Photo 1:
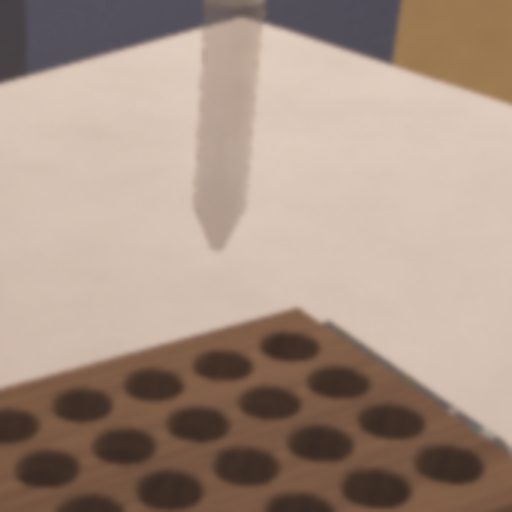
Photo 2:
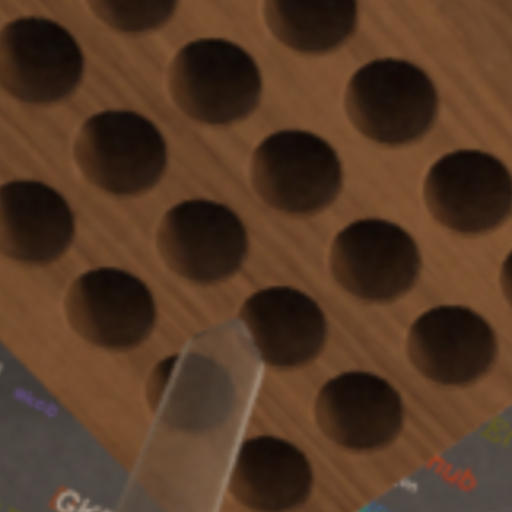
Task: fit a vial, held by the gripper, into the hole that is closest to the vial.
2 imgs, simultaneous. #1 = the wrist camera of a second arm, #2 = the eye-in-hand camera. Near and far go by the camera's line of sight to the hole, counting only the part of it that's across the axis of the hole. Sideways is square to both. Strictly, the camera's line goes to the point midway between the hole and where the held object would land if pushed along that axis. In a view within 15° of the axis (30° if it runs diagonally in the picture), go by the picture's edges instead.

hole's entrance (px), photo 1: (197, 423)
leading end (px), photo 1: (216, 248)
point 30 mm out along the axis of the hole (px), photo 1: (206, 289)
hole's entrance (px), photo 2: (294, 173)
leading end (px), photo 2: (235, 327)
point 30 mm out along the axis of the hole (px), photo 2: (255, 279)
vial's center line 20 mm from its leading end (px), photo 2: (200, 421)
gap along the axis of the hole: 39.1 mm
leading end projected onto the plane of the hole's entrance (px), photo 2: (288, 181)
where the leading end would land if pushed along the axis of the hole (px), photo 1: (203, 426)
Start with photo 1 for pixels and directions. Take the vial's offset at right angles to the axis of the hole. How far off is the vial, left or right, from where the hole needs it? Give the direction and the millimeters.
1.3 mm right
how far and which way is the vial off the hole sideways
1.3 mm right
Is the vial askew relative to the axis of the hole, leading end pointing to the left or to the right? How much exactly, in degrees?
0.0 deg
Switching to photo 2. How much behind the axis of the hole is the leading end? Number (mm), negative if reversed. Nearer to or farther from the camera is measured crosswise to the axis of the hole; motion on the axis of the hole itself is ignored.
1.5
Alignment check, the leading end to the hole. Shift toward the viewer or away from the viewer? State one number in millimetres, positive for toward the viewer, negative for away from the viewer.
1.5
